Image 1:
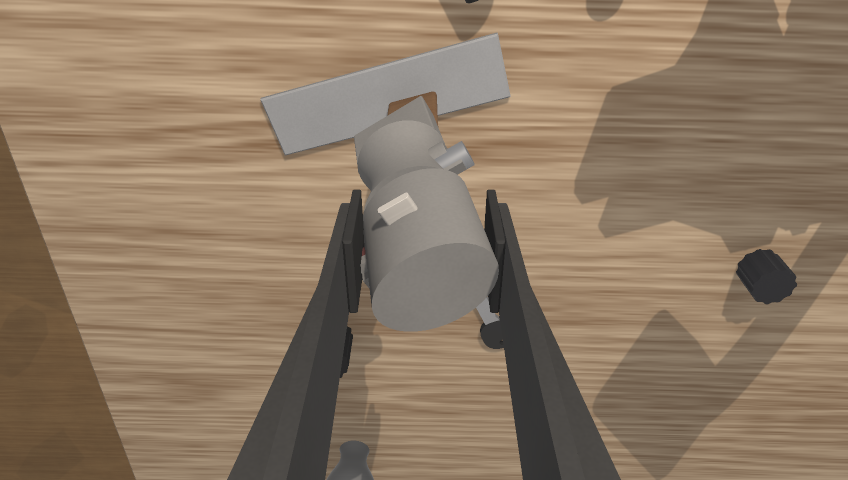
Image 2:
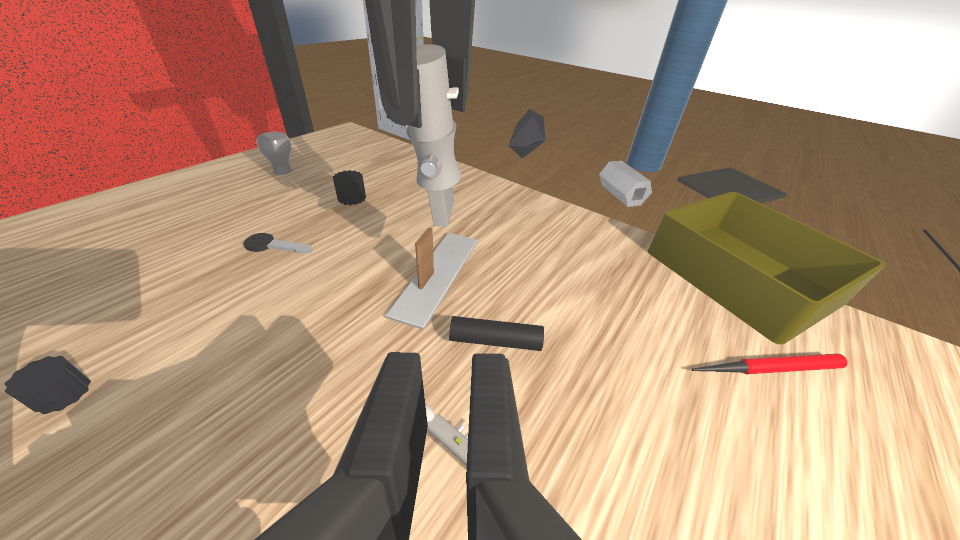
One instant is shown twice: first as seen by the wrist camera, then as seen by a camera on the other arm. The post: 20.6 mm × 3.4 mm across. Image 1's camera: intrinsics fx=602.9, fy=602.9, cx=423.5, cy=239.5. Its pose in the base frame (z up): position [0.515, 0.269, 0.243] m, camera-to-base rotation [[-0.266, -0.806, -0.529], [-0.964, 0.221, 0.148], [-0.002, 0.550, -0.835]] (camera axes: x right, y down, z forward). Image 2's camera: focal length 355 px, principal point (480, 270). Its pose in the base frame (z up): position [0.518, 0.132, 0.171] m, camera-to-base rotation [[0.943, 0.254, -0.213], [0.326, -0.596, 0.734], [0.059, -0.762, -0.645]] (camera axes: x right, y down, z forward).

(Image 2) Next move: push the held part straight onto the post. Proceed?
Not yet. Swing the held part's rear end 7° to the right and 5° further from the camera, pivoting on its leading end. Roll it 14° clockwise, as seen from its rear end. Shift the held part 12.8 mm to the left and 4.5 mm further from the camera. Then slide it straight on.

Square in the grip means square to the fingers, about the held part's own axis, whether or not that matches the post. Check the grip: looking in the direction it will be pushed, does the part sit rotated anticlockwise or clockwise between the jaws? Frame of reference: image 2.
It sits rotated anticlockwise between the jaws.

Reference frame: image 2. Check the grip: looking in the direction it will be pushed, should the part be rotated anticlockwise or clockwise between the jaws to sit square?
It should be rotated clockwise between the jaws.

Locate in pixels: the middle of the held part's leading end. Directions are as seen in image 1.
(393, 125)

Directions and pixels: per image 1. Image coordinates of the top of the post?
(410, 137)

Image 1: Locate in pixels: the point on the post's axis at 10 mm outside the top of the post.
(410, 149)

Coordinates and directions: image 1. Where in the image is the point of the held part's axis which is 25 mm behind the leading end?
(402, 161)

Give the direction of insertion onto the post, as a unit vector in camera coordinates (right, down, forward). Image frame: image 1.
[0.00, -0.55, 0.84]

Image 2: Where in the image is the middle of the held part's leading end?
(444, 212)

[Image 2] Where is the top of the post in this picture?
(424, 235)

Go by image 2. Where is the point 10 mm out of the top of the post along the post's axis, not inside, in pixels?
(423, 222)

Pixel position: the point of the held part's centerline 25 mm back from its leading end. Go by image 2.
(438, 175)

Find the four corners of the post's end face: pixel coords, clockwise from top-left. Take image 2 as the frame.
(428, 227), (433, 228), (419, 245), (414, 243)

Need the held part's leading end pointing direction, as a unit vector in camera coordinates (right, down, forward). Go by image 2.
[0.05, 0.69, 0.72]

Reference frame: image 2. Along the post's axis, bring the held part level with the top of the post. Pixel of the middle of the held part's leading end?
(444, 239)

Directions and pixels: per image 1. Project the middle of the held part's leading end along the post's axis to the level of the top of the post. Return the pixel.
(395, 104)

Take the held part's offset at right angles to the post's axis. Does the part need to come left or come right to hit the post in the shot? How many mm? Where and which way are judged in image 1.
Right, 6.2 mm
